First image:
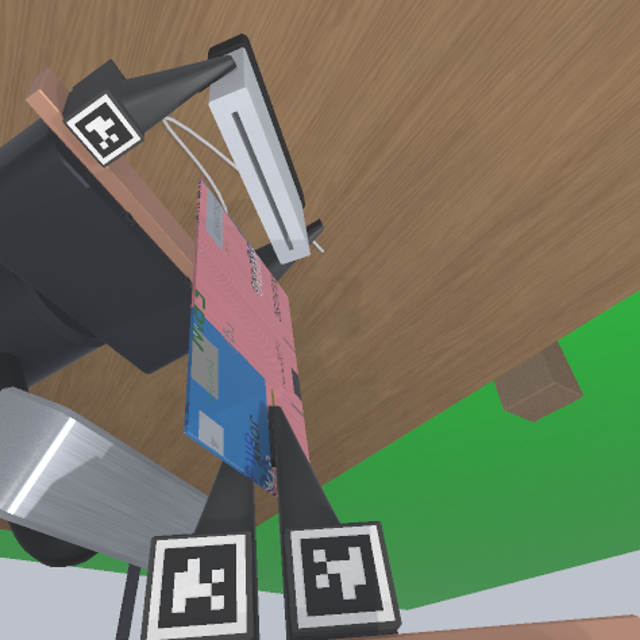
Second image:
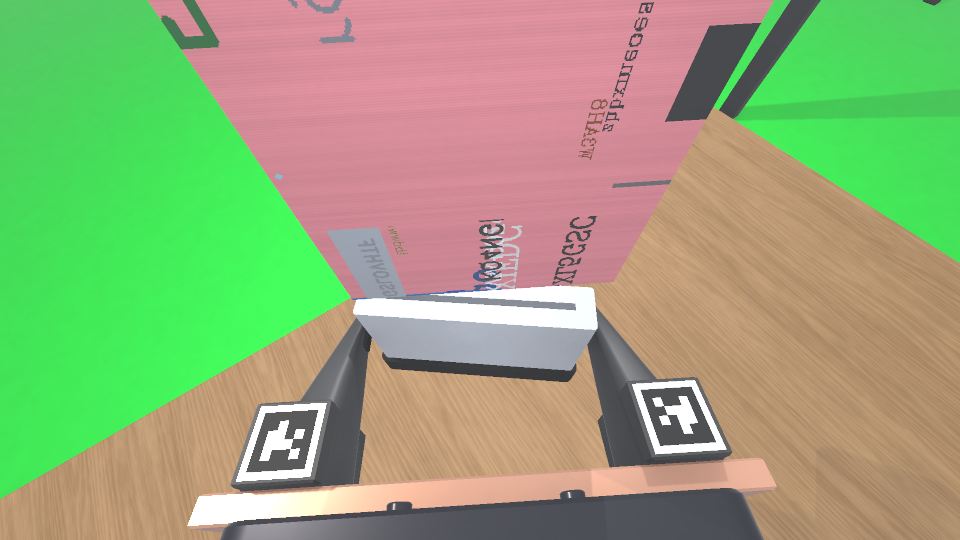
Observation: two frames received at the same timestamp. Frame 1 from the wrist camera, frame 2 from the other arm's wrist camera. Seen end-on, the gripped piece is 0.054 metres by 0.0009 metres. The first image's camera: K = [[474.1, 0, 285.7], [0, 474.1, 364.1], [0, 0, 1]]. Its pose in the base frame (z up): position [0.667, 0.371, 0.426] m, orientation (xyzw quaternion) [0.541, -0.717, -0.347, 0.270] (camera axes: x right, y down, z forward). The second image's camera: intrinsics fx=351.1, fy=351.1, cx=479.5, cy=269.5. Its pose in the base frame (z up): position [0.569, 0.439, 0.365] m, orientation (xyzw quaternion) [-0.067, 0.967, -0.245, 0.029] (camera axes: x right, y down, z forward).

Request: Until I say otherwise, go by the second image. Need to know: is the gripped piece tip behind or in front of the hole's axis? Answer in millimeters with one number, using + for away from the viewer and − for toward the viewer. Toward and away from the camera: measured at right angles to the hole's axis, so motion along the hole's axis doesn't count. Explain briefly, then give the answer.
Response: The second image: tip at (483, 289), hole at (474, 300)
The first image: tip at (248, 244), hole at (266, 189)
Let g be the gap along the axis, d the offset away from the second image's camera, and s the offset to the right in the second image
s ≈ 2.5 mm
In the second image it looks 2.1 mm out along the axis: 0.47 g + 0.88 d - 0.02 s = 2.1
In the first image it looks 16.6 mm out along the axis: 0.5 g - 0.37 d + 0.79 s = 16.6
Solving: g = 22.3 mm, d = -9.4 mm
So: -9.4
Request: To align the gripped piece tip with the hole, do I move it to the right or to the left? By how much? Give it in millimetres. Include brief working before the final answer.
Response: Tip at (483, 289), hole at (474, 300)
Gap along the axis ≈ 22.5 mm
Pushed straight in, it lands at (485, 331)
Its miss has a component of 9.2 px to the right
Scale that way ≈ 3.72 px/mm
Offset = 9.2 / 3.72 = 2.5 mm
So: left, 2.5 mm
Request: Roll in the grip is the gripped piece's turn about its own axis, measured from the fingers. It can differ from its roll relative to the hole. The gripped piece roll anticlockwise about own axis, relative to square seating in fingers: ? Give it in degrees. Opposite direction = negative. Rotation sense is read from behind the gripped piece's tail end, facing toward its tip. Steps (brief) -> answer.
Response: Across its tip, its midline runs from (359, 298) to (606, 281)
Square in the fingers, that would run from (380, 249) to (606, 337)
So it's rolled about 29° anticlockwise
So: 29
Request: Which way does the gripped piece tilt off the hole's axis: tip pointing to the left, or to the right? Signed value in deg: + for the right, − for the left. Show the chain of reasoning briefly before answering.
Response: Tip at (483, 289)
50 mm back along its center line: (476, 6)
If it were straight, that would be at (470, 9)
The difference has a component of 6.0 px to the right
At about 11.34 px/mm, that's 6.0 / 11.34 = 0.5 mm
Its tail end leans asin(0.5 / 50) = 1° that way, so its tip points to the left
So: -1
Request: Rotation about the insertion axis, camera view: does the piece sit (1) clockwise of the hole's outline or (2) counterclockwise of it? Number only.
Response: 2
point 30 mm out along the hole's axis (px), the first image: (271, 240)
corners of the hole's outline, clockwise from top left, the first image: (231, 114), (237, 111), (293, 248), (288, 250)
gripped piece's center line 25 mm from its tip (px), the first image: (251, 295)
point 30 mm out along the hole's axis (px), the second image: (467, 232)
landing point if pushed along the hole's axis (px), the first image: (247, 207)
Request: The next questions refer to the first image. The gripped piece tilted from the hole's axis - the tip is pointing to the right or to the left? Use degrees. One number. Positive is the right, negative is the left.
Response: -1
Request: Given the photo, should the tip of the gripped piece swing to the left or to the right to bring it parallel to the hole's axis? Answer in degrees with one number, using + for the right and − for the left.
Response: 1
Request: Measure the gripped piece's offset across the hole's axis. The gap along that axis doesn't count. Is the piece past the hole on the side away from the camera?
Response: Yes
